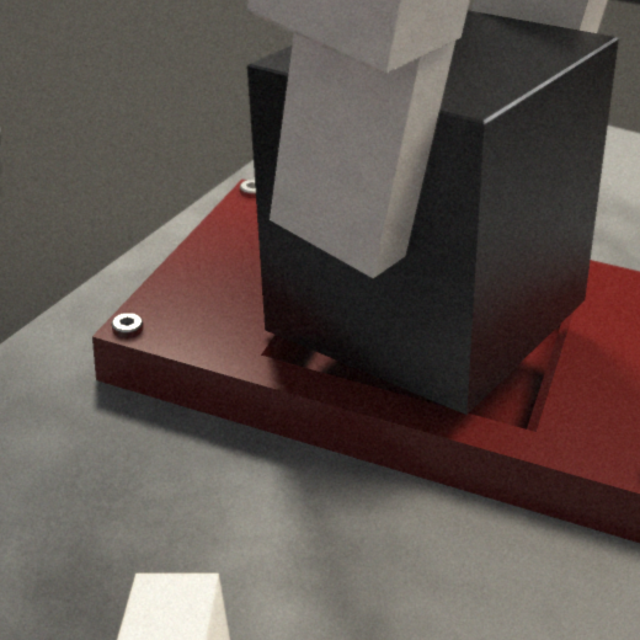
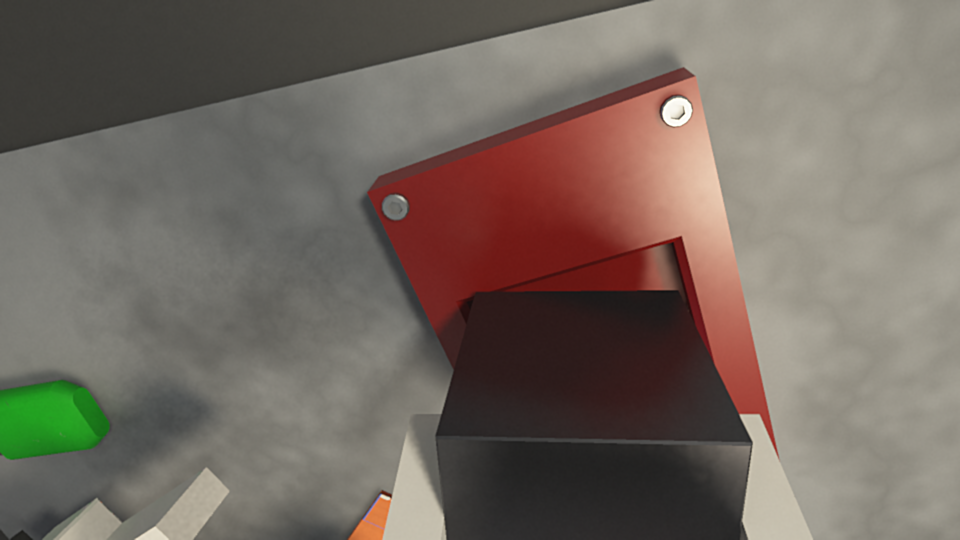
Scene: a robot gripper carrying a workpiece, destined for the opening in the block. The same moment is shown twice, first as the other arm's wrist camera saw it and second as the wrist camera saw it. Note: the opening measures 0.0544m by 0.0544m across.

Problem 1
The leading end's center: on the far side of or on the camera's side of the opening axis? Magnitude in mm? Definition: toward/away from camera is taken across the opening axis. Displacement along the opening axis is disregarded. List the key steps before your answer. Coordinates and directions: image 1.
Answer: Image 1: leading end at (426, 316), opening at (432, 315)
Image 2: leading end at (574, 376), opening at (596, 361)
Let g be the gap along the axis, d the offset away from image 1's camera, and s the offset to the right in image 1
s ≈ -1.1 mm
In image 1 it looks -0.3 mm out along the axis: 0.82 g + 0.57 d = -0.3
In image 2 it looks -6.1 mm across the axis (right is positive): 0.94 d + 0.35 s = -6.1
Solving: g = 3.9 mm, d = -6.1 mm
Answer: camera's side, 6.1 mm
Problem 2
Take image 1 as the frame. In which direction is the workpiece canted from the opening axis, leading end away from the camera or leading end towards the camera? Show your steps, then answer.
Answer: Leading end at (426, 316)
30 mm back along its center line: (431, 191)
If it were straight, that would be at (444, 195)
The difference has a component of 2.5 px away from the camera
At about 2.38 px/mm, that's 2.5 / 2.38 = 1.1 mm
Its rear end leans asin(1.1 / 30) = 2° that way, so its leading end points towards the camera
Answer: towards
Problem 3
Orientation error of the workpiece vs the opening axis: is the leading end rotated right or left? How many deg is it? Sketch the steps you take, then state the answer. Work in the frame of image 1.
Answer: Leading end at (426, 316)
30 mm back along its center line: (431, 191)
If it were straight, that would be at (444, 195)
The difference has a component of 13.7 px left
At about 5.01 px/mm, that's 13.7 / 5.01 = 2.7 mm
Its rear end leans asin(2.7 / 30) = 5° that way, so its leading end points right
Answer: right, 5 deg
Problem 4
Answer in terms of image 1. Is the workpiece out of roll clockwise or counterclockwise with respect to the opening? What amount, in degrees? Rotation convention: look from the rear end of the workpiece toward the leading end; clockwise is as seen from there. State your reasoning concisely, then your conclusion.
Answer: Across its leading end, its midline runs from (335, 282) to (530, 354)
Matched to the opening, that would run from (319, 298) to (542, 336)
So it's rolled about 17° clockwise
Answer: clockwise, 17 deg
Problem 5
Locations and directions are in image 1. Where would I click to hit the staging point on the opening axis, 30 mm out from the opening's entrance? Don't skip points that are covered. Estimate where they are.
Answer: (449, 198)
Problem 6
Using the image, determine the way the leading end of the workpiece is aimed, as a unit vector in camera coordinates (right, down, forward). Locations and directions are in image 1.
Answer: [0.03, 0.84, 0.54]
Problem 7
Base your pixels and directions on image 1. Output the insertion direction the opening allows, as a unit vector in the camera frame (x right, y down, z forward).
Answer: [-0.05, 0.81, 0.59]
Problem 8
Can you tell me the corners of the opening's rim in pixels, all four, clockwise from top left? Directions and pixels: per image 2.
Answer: (465, 305), (675, 245), (719, 414), (532, 454)
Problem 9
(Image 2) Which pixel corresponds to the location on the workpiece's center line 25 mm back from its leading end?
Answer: (578, 435)
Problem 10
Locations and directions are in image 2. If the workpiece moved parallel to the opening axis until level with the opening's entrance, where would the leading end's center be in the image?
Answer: (573, 367)
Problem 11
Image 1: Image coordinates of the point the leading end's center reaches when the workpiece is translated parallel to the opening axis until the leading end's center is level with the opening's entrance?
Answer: (424, 331)
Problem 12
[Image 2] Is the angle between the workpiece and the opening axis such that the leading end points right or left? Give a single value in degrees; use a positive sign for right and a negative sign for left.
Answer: 0
